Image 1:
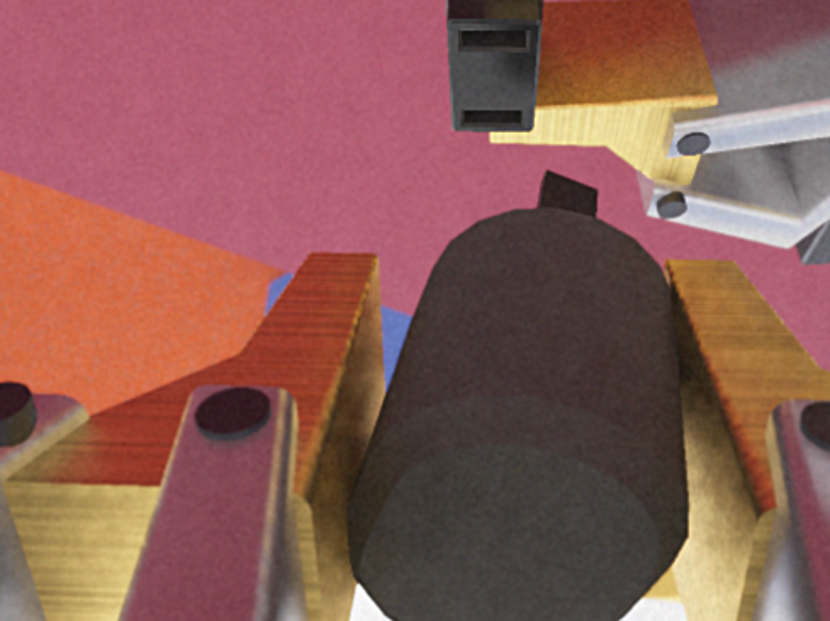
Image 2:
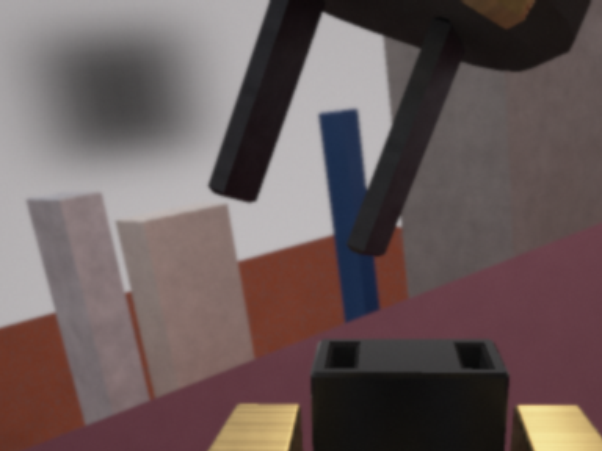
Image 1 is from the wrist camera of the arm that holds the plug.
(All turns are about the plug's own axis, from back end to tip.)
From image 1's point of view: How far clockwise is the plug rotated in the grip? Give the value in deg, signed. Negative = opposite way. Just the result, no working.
19

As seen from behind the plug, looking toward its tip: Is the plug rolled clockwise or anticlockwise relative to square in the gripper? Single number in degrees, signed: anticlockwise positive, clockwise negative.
-19

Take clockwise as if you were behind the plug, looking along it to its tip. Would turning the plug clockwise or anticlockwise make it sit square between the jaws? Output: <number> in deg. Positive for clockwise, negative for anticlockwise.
-19

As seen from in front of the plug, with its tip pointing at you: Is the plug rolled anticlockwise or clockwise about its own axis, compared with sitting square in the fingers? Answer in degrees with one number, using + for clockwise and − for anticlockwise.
-19
